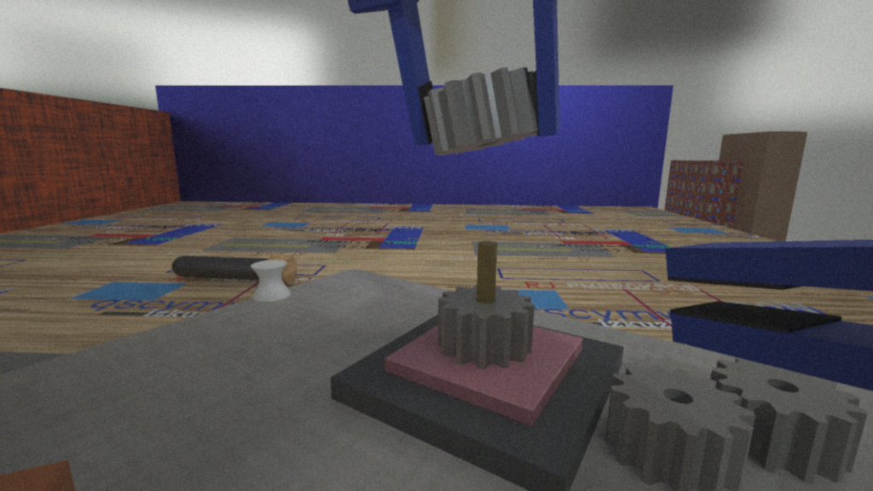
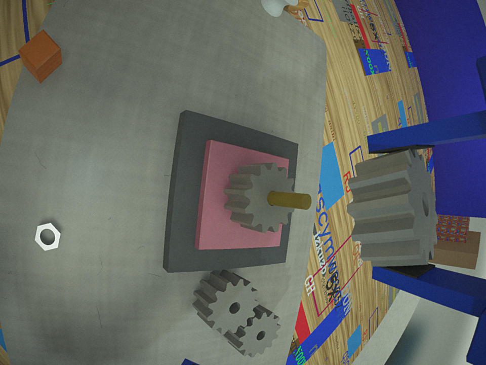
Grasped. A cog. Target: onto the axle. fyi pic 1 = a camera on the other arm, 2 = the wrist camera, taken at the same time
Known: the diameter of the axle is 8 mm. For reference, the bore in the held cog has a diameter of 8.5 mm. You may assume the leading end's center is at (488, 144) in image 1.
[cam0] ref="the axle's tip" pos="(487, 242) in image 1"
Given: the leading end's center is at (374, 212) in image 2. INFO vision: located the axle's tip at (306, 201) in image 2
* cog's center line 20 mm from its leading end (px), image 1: (478, 89)
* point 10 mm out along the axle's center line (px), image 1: (488, 218)
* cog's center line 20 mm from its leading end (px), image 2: (423, 204)
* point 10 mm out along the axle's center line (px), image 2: (323, 203)
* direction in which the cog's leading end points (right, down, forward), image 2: [-0.56, 0.20, 0.80]
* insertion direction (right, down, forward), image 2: [-0.59, -0.02, 0.81]
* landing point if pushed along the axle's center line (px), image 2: (298, 204)
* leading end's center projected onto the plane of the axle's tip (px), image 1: (484, 246)
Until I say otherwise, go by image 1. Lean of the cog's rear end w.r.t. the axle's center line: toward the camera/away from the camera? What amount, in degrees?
away, 3°
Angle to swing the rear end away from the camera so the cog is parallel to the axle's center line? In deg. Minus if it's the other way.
-3
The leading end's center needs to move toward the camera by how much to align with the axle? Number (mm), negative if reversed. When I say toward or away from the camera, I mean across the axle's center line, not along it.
-6.1
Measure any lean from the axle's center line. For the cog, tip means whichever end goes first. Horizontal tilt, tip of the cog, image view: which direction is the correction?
Left
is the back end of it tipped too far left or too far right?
left
